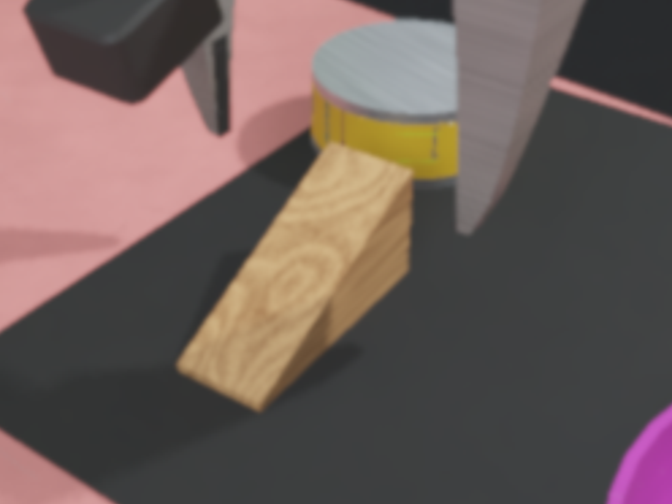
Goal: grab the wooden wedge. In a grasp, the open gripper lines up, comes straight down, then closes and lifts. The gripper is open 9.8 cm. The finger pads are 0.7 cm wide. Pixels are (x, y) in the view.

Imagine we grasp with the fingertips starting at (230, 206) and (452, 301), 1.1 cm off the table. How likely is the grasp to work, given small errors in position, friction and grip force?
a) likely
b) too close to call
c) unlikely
a
